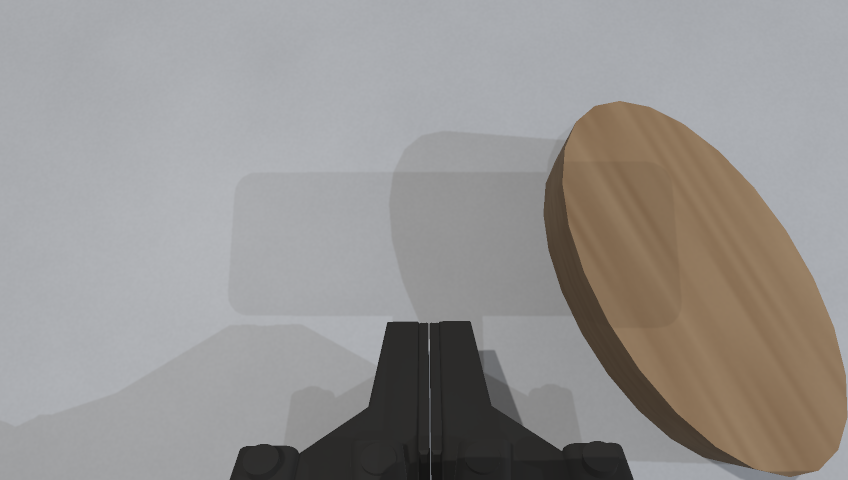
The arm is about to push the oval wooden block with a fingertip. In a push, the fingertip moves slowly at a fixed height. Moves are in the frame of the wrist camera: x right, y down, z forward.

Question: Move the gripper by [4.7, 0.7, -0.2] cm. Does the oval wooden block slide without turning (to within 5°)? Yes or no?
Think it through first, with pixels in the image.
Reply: The push goes from [429, 360] to [702, 405].
In the image, it goes mostly right.
The center of mass is at [677, 285]. Projected to the push's height, it's at [682, 282].
The push's line passes below the center of mass.
Pushing right, below the center of mass, turns it counterclockwise.
Answer: No
